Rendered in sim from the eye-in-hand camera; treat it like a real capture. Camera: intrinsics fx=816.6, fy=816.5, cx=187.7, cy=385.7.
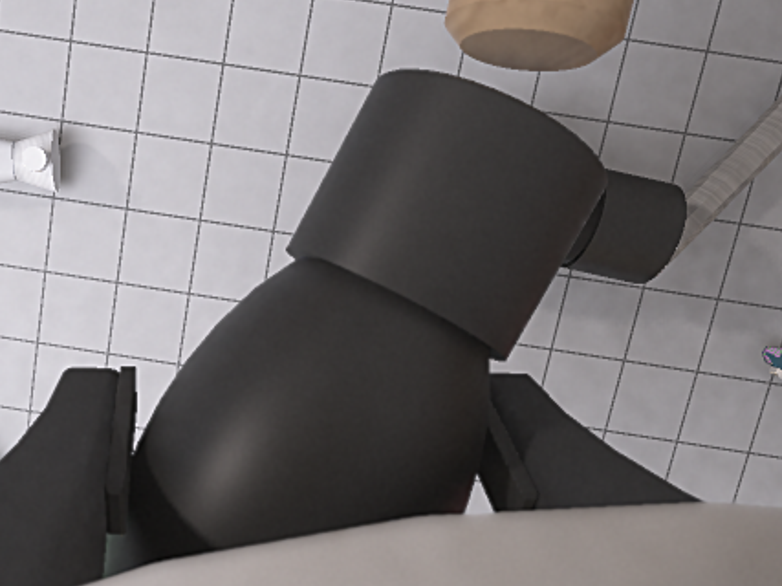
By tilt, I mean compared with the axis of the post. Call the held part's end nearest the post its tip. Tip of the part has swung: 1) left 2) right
2

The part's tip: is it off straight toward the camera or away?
Away, by 6°.

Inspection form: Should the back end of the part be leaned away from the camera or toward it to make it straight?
The back end should be leaned 6° away from the camera.

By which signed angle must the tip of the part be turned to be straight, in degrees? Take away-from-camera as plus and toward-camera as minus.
-6°

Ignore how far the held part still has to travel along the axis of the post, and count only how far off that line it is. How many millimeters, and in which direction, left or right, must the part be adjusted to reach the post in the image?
1.7 mm, right

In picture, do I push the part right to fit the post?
Yes

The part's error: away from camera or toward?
Away from the camera.

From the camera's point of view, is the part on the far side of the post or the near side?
The far side

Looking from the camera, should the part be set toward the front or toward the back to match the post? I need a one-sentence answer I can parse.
It should be set toward the front.
